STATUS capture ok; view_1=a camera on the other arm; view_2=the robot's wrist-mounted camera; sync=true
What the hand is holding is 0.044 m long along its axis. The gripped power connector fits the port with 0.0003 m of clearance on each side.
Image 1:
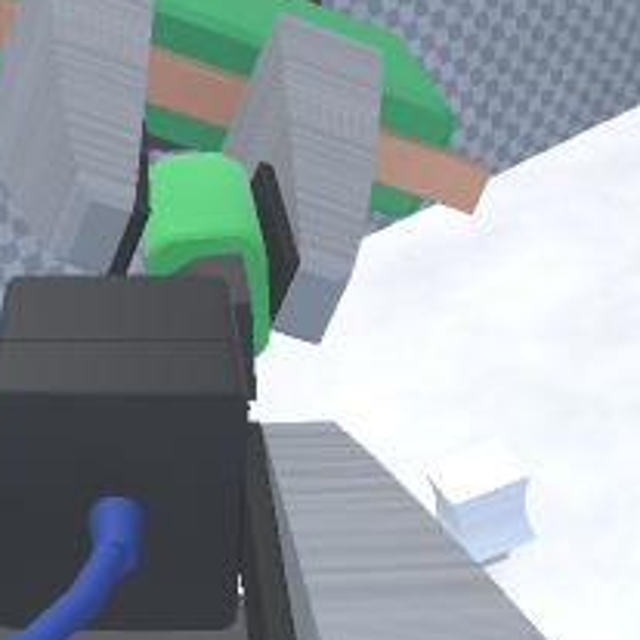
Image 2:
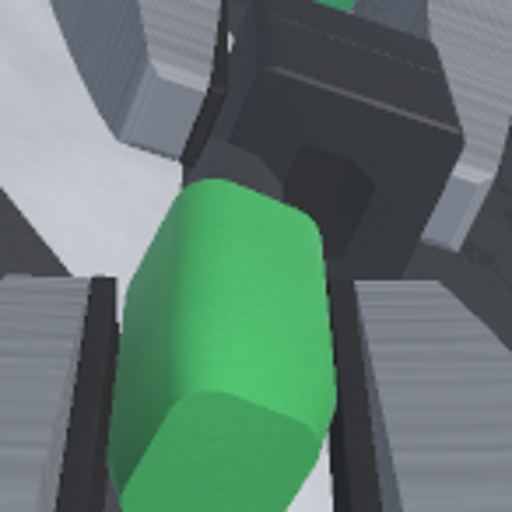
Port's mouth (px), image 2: [318, 209]
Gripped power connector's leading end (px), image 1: [215, 355]
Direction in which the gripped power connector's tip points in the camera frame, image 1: [-0.03, 0.33, -0.94]
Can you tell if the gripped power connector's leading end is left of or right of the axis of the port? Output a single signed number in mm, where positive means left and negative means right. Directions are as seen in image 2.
9.7
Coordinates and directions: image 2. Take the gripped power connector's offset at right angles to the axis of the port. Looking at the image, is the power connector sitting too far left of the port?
Yes
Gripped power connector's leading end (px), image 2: [223, 201]
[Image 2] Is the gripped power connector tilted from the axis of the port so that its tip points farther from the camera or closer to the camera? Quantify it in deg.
0 deg
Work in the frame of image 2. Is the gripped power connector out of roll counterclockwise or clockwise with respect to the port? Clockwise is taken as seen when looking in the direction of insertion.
Clockwise
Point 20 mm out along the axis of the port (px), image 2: [329, 311]
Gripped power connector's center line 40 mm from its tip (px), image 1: [197, 215]
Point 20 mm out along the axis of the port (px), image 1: [117, 305]
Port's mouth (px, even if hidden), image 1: [117, 389]
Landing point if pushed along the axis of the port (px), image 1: [219, 384]
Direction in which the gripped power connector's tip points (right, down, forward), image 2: [0.02, -0.33, 0.94]
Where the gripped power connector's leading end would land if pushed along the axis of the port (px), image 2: [223, 172]
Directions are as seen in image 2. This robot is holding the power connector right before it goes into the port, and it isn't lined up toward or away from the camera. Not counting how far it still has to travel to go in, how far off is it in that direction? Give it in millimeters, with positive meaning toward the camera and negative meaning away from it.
+4.8 mm
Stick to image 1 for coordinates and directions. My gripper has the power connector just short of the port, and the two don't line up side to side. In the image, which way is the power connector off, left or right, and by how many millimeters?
Right, 10.8 mm
